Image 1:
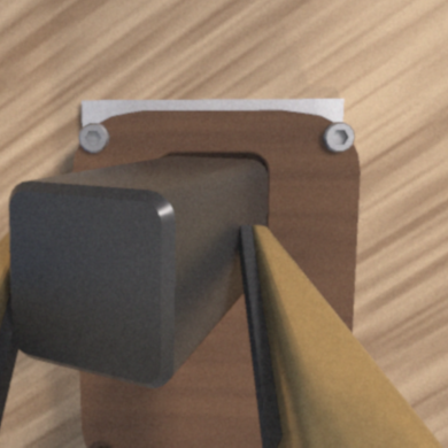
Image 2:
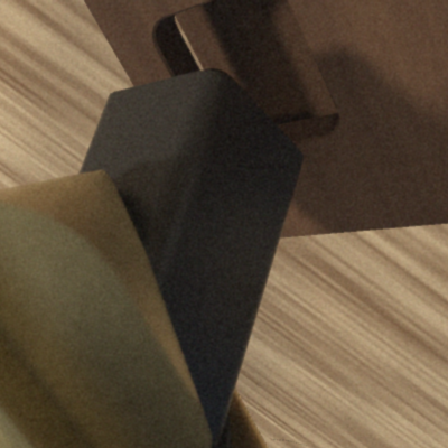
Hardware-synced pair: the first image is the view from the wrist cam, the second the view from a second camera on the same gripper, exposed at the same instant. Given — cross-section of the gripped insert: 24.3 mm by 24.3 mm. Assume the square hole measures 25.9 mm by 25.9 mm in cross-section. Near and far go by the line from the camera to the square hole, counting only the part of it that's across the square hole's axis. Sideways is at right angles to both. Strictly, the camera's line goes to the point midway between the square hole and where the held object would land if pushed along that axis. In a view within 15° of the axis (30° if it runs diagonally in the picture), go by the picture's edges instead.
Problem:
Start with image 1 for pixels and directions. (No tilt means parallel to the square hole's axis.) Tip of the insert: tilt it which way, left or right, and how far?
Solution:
21° to the left
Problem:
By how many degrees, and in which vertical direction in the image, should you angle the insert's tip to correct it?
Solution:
2° up
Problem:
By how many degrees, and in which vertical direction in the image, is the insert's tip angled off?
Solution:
2° down
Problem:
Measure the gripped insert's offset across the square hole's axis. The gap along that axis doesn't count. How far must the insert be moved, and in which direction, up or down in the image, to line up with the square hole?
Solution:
1 mm down
